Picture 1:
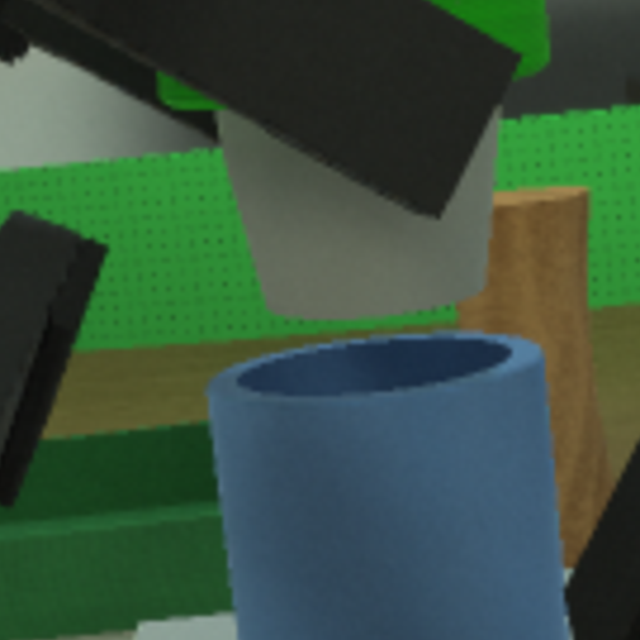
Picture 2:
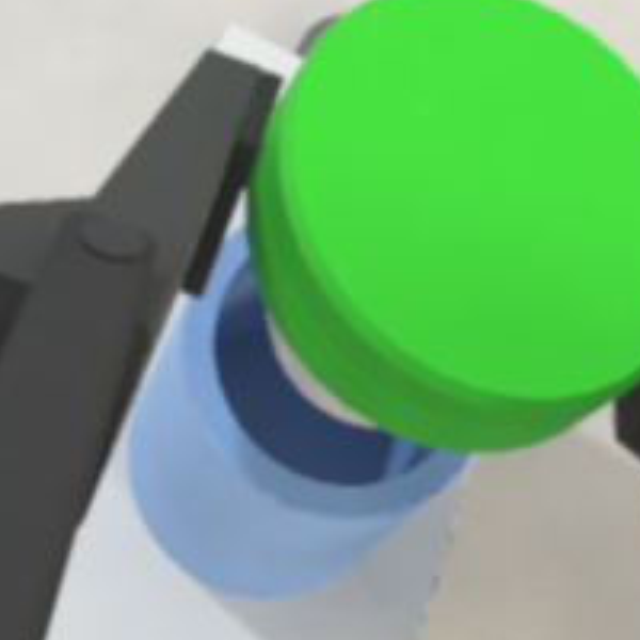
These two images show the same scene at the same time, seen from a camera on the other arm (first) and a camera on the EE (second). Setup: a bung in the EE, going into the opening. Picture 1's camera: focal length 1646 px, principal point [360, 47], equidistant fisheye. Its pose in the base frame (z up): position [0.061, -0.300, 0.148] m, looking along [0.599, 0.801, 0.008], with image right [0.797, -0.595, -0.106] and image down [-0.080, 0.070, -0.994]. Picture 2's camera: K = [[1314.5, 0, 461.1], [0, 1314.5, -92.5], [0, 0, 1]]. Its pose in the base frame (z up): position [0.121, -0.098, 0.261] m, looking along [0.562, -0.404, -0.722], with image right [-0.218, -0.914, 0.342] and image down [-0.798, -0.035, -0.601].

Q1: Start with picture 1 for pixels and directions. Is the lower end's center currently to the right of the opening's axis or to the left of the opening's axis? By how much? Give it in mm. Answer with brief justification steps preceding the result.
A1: Lower end at [375, 295], opening at [374, 365]
Gap along the axis ≈ 8.0 mm
Pushed straight in, it lands at [383, 364]
Its miss has a component of 8.8 px to the right
Scale that way ≈ 8.8 px/mm
Offset = 8.8 / 8.8 = 1.0 mm
So: 1.0 mm right

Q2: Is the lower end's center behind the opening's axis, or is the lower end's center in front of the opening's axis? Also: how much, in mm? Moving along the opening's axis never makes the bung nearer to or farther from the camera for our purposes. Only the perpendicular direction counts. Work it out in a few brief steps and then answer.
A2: Picture 1: lower end at [375, 295], opening at [374, 365]
Picture 2: lower end at [372, 315], opening at [345, 345]
Let g be the gap along the axis, d the offset away from picture 1's camera, and s the offset to the right in picture 1
s ≈ 1.0 mm
In picture 1 it looks 7.8 mm out along the axis: 0.98 g + 0.18 d = 7.8
In picture 2 it looks 0.3 mm across the axis (right is positive): -0.98 d - 0.18 s = 0.3
Solving: g = 8.0 mm, d = -0.5 mm
So: 0.5 mm in front
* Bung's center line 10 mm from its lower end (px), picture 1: [367, 207]
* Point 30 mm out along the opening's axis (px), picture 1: [346, 101]
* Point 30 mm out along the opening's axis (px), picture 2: [428, 239]
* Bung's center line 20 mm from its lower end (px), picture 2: [438, 245]
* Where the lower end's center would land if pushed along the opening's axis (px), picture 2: [353, 340]

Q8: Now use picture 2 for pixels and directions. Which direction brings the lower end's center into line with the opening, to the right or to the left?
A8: Left

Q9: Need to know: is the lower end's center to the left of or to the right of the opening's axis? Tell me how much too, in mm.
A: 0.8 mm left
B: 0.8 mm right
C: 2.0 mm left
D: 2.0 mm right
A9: B

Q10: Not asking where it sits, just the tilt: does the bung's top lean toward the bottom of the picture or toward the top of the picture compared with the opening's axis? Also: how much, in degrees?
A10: 1° down

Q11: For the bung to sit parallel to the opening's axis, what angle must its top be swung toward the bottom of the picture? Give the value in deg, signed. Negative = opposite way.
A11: -1
